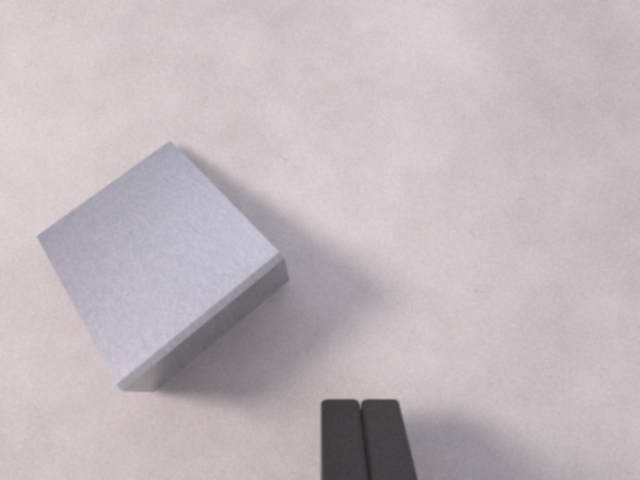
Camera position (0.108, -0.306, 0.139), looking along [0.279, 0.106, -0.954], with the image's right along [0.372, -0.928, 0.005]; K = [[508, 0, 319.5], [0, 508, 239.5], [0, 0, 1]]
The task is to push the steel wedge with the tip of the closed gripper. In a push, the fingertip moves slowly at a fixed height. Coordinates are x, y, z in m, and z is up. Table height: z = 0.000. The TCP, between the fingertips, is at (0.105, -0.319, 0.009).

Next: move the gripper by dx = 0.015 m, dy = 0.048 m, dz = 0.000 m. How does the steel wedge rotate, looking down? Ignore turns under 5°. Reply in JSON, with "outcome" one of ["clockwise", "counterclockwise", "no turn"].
{"outcome": "no turn"}

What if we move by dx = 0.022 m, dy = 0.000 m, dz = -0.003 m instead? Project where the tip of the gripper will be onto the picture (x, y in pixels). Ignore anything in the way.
(387, 349)

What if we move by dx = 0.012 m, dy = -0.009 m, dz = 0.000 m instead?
(411, 401)

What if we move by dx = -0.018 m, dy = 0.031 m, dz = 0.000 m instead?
(209, 456)

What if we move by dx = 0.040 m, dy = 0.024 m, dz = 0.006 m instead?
(329, 242)
